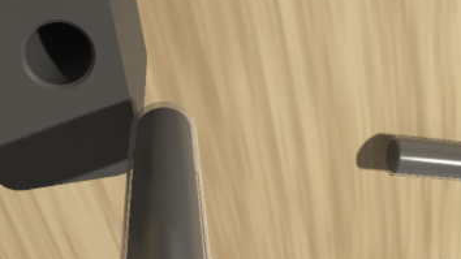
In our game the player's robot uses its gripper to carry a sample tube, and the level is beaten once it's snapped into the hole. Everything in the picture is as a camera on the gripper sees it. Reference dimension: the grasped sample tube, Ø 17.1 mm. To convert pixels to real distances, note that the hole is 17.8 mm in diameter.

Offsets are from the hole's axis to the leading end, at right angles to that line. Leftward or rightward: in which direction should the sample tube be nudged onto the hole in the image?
Leftward

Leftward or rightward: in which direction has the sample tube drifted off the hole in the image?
Rightward

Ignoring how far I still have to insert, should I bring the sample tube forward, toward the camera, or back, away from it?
I should bring it forward.
